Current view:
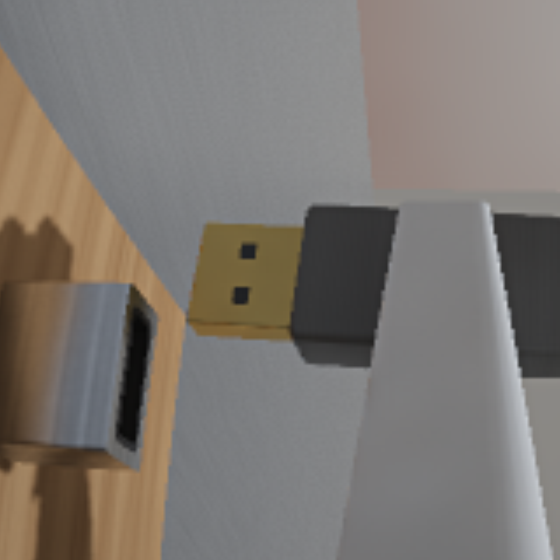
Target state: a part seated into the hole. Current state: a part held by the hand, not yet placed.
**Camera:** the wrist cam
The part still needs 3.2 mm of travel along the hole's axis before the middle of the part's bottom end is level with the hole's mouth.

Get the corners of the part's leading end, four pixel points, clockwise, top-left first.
[204, 221], [214, 239], [196, 336], [185, 321]

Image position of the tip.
[200, 278]

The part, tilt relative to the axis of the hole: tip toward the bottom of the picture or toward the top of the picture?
up

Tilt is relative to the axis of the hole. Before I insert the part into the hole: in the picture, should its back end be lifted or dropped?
Lifted

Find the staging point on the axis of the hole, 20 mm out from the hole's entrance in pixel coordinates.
[332, 385]

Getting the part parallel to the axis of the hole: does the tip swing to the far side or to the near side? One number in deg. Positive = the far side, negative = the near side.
-2

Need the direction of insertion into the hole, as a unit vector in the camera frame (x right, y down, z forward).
[-1.00, -0.01, 0.01]

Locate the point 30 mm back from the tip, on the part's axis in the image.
[470, 293]

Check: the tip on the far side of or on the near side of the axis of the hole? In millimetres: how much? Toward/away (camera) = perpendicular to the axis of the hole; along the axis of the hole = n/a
far side, 12 mm

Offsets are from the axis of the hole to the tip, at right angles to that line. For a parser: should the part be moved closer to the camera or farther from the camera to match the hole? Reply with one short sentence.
It should be moved closer to the camera.

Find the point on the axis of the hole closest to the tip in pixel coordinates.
[164, 380]

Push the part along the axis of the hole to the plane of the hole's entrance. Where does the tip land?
[173, 278]

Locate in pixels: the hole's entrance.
[134, 379]

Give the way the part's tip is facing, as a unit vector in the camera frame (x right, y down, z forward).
[-1.00, -0.05, 0.05]

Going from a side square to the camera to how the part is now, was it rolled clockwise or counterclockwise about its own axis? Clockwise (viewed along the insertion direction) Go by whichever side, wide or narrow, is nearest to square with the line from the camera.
clockwise
